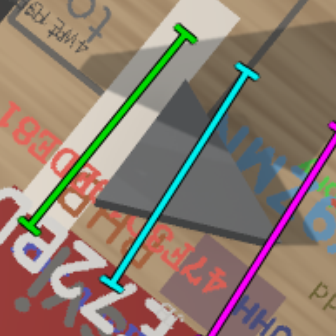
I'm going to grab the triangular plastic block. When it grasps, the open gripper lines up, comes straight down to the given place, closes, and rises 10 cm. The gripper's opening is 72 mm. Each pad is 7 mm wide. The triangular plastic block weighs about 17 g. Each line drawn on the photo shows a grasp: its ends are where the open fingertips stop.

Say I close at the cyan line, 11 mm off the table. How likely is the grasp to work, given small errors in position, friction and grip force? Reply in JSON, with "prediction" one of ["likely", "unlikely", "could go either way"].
{"prediction": "likely"}
